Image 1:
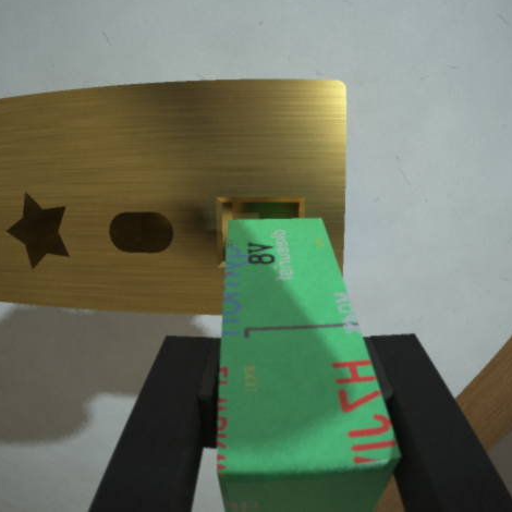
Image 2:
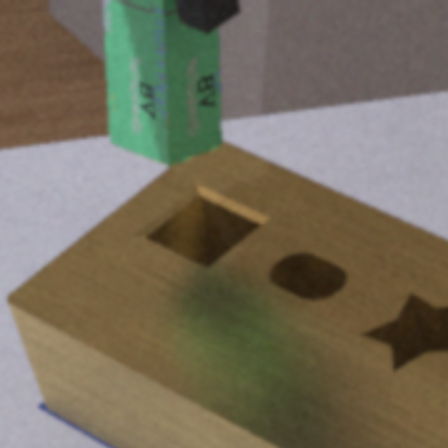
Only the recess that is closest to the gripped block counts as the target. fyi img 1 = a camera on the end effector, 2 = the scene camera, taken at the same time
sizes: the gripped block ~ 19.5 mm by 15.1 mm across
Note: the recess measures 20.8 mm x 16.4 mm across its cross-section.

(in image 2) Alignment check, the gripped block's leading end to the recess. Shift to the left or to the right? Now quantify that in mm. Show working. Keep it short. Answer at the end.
Leading end at (166, 147), recess at (202, 226)
Gap along the axis ≈ 21.4 mm
Pushed straight in, it lands at (188, 223)
Its miss has a component of 12.0 px to the left
Scale that way ≈ 4.59 px/mm
Offset = 12.0 / 4.59 = 2.6 mm
Answer: right, 2.6 mm
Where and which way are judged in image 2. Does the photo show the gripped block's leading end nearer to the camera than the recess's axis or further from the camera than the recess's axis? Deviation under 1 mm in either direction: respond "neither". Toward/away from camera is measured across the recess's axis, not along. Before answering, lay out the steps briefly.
Leading end at (166, 147), recess at (202, 226)
Gap along the axis ≈ 21.4 mm
Pushed straight in, it lands at (188, 223)
Its miss has a component of 7.1 px further from the camera
Scale that way ≈ 2.74 px/mm
Offset = 7.1 / 2.74 = 2.6 mm
Answer: further
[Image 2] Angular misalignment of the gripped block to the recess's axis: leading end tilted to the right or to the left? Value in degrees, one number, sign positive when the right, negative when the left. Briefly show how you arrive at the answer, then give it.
Leading end at (166, 147)
30 mm back along its center line: (161, 14)
If it were straight, that would be at (132, 35)
The difference has a component of 34.1 px to the right
At about 4.83 px/mm, that's 34.1 / 4.83 = 7.1 mm
Its rear end leans asin(7.1 / 30) = 14° that way, so its leading end points to the left
Answer: -14
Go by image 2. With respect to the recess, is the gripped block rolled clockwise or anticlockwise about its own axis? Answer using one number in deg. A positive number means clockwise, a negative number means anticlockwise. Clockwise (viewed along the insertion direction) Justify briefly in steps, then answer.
Across its leading end, its midline runs from (142, 156) to (189, 138)
Matched to the recess, that would run from (142, 156) to (189, 138)
So it's rolled about 0°
Answer: 0
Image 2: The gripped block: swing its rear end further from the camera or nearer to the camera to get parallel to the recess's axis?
nearer
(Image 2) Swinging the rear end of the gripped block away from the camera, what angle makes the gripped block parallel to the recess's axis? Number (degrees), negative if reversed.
-14
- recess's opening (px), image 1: (260, 233)
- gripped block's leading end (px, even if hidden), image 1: (274, 247)
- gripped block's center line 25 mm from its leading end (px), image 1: (284, 325)
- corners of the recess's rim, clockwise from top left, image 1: (221, 202), (299, 202), (298, 262), (222, 262)
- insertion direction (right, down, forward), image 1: [0.00, -0.15, 0.99]
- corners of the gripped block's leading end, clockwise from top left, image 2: (116, 146), (162, 129), (216, 148), (169, 166)
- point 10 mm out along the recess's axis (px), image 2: (191, 191)
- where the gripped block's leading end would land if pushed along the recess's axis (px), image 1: (273, 230)
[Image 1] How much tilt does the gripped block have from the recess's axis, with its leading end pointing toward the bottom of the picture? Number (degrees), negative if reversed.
-19
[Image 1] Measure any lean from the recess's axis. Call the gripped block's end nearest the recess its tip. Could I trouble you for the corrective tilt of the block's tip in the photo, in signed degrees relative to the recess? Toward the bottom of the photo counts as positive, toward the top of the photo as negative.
+19°
